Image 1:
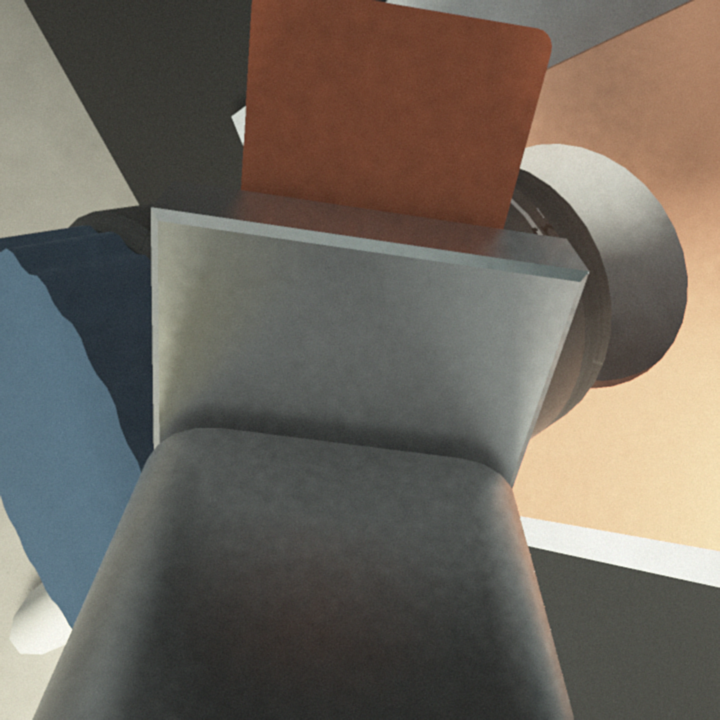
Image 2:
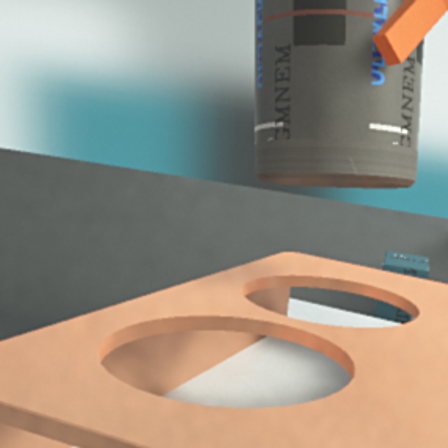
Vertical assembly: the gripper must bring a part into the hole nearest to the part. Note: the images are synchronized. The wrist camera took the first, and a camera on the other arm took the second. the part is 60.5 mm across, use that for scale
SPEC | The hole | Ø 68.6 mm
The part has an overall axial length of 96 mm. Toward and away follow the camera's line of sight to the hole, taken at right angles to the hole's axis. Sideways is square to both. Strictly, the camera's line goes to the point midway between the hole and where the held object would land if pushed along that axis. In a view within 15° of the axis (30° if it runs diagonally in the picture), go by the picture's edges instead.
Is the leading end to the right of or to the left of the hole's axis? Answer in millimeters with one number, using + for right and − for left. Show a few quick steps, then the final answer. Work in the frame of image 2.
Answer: Leading end at (336, 184), hole at (331, 298)
Gap along the axis ≈ 41.3 mm
Pushed straight in, it lands at (323, 289)
Its miss has a component of 9.5 px left
Scale that way ≈ 2.55 px/mm
Offset = 9.5 / 2.55 = 3.7 mm
Final answer: -3.7

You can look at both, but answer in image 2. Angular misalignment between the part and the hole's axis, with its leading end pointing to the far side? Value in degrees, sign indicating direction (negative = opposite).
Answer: -8

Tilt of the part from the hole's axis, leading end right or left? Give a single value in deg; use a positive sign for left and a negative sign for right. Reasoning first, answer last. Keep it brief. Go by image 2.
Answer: Leading end at (336, 184)
50 mm back along its center line: (339, 39)
If it were straight, that would be at (354, 37)
The difference has a component of 14.5 px left
At about 2.83 px/mm, that's 14.5 / 2.83 = 5.1 mm
Its tail end leans asin(5.1 / 50) = 6° that way, so its leading end points right
Final answer: -6

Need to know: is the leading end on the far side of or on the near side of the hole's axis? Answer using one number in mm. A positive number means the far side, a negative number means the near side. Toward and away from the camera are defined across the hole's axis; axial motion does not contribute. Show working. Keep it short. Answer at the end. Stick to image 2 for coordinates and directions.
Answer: Image 2: leading end at (336, 184), hole at (331, 298)
Image 1: leading end at (482, 301), hole at (557, 274)
Let g be the gap along the axis, d the offset away from image 2's camera, and s the offset to the right in image 2
s ≈ -3.7 mm
In image 2 it looks 42.9 mm out along the axis: 0.97 g + 0.26 d = 42.9
In image 1 it looks 16.3 mm out along the axis: 0.62 g - 0.79 d - 0.01 s = 16.3
Solving: g = 41.1 mm, d = 11.7 mm
Final answer: 11.7
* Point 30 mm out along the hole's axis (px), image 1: (490, 316)
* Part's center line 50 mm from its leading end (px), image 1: (315, 365)
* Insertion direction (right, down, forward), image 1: [0.71, -0.42, 0.56]
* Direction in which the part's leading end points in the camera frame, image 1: [0.70, -0.28, 0.66]
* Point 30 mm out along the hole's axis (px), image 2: (341, 220)
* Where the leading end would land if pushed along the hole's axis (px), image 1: (581, 241)

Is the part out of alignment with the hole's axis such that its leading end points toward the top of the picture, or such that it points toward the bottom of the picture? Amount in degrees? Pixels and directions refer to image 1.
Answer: Down, 6°

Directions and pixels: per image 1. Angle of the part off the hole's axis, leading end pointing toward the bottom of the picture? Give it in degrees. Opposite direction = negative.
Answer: 6

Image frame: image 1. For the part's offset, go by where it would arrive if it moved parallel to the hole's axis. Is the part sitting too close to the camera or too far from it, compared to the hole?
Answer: Too close

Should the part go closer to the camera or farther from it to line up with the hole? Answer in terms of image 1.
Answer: Farther
